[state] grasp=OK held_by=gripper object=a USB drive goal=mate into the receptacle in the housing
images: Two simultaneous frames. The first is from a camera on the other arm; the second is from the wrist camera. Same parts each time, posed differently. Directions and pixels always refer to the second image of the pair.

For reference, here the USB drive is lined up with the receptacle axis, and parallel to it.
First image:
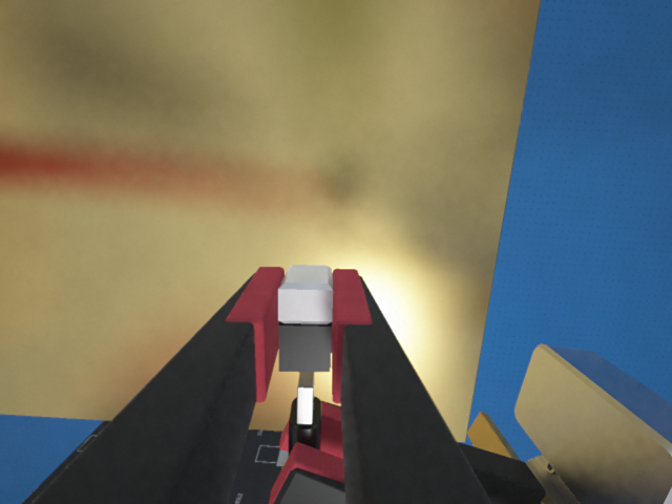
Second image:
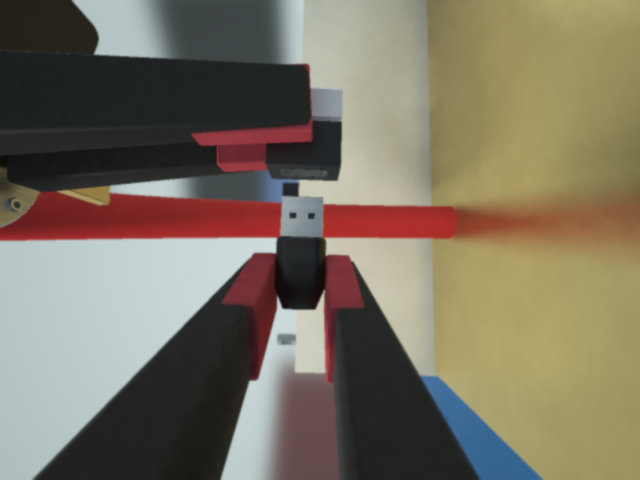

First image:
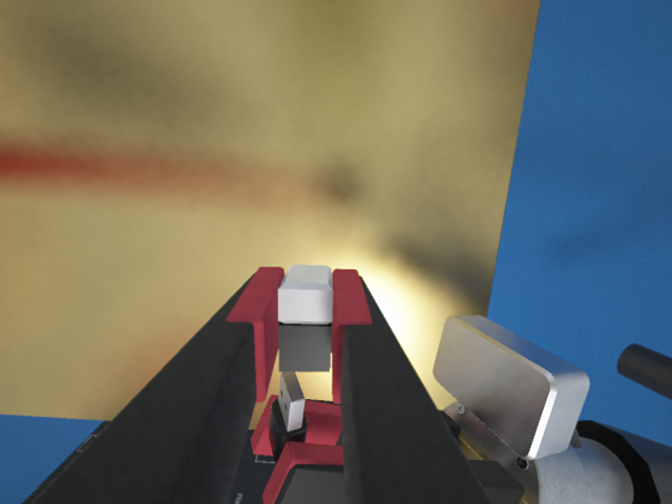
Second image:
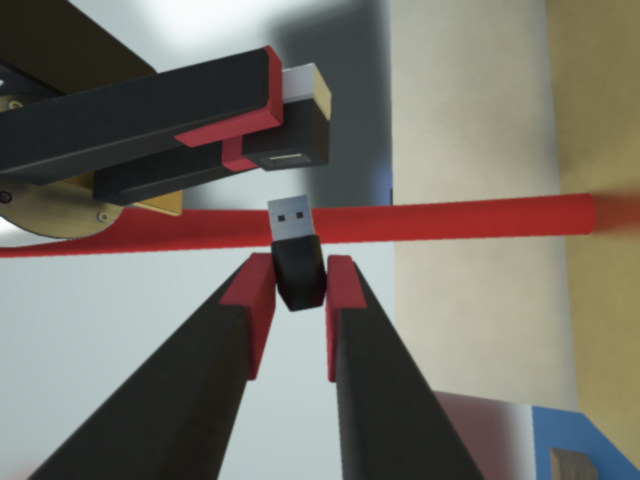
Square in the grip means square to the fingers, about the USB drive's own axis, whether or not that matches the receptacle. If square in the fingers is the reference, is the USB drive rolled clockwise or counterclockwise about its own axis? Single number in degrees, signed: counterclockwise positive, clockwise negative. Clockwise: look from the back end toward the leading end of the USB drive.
0
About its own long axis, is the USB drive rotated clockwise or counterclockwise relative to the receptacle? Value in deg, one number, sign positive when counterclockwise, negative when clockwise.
-22
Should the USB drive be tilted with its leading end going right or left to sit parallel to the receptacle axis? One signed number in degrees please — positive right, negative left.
12
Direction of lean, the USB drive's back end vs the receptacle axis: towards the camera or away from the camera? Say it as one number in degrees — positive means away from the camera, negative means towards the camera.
0
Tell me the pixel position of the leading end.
(288, 199)
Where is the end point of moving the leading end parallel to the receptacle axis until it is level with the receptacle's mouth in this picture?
(289, 165)
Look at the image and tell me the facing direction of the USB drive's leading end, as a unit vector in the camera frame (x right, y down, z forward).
[-0.18, -0.98, 0.11]
